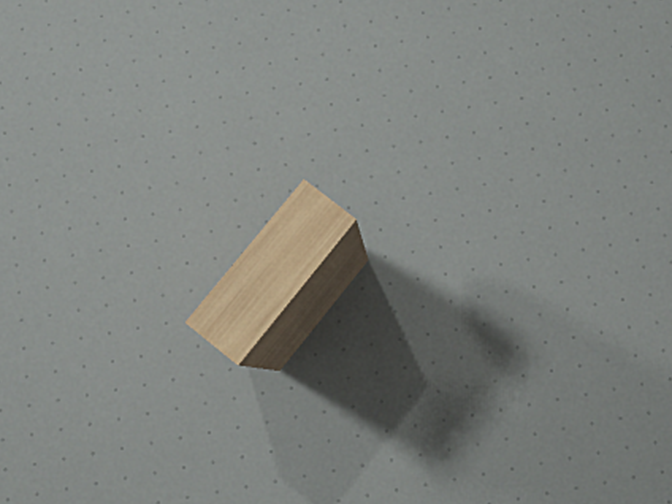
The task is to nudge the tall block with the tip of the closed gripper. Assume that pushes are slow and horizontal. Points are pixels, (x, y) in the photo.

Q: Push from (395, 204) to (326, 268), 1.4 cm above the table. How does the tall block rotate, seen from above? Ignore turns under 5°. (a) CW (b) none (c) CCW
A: b
